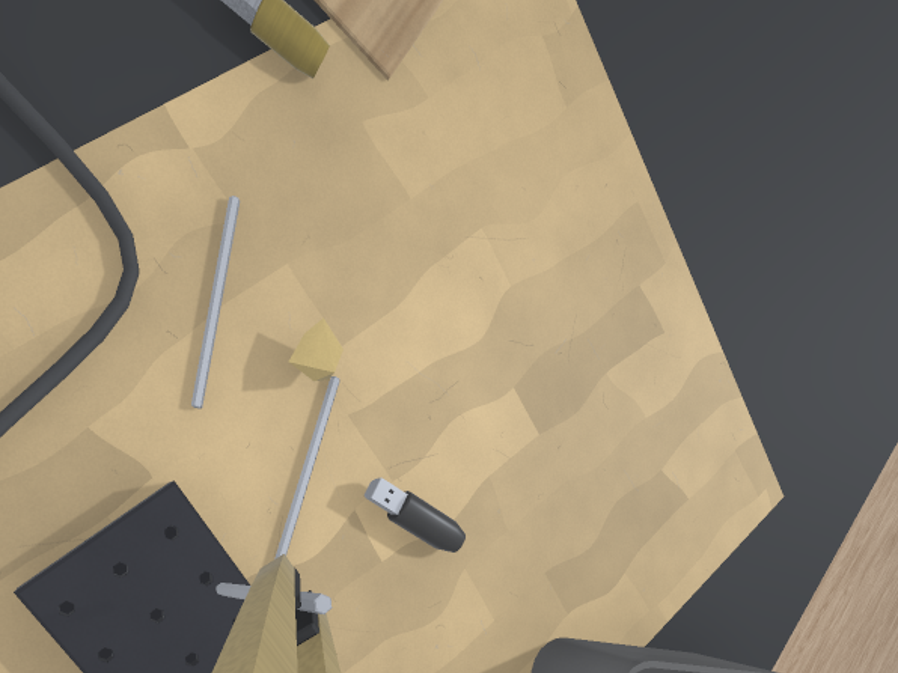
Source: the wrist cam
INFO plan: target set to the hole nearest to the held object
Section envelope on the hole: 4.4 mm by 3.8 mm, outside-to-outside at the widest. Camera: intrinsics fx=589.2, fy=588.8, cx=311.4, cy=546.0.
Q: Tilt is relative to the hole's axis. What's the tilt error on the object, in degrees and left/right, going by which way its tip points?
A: 2° left
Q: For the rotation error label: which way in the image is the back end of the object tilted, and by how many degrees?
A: Right, 2°
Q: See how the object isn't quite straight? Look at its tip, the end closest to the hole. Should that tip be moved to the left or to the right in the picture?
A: Right
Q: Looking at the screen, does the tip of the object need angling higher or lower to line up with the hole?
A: Higher
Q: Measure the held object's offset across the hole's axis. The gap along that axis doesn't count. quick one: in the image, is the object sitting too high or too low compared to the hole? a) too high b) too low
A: b
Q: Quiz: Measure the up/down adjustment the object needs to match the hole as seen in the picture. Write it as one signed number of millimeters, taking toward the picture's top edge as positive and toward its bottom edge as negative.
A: +1 mm
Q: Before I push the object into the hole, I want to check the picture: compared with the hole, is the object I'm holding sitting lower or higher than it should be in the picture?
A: lower
